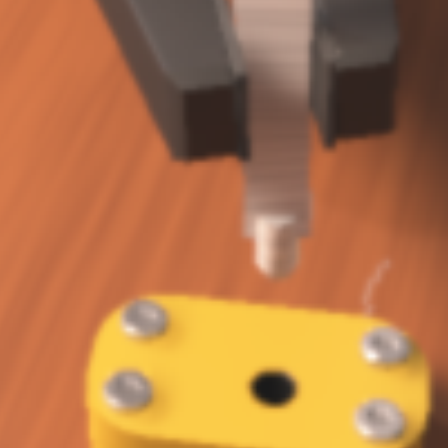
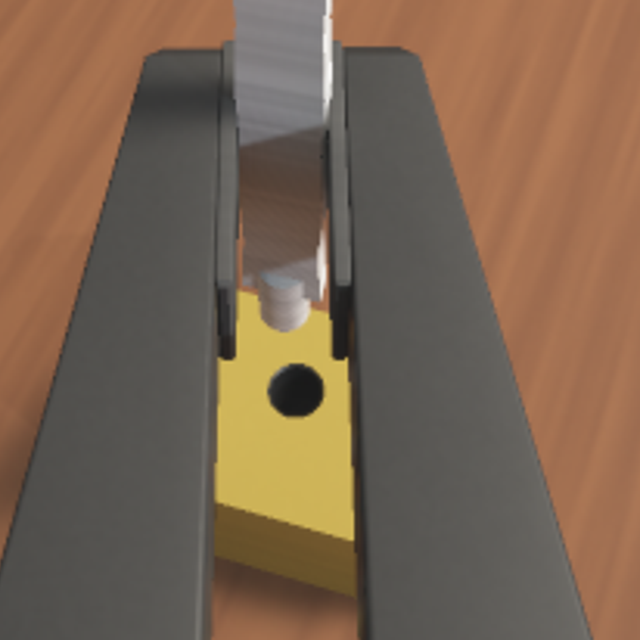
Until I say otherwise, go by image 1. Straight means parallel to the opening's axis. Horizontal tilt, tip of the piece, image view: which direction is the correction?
Left
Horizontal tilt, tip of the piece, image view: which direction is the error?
Right
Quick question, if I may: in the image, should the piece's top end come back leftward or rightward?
It should come back 3.1° rightward.
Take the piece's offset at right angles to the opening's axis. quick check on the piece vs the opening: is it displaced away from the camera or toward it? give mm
away from the camera, 2.0 mm
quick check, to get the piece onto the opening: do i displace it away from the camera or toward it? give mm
toward the camera, 2.0 mm
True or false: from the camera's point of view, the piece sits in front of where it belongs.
False
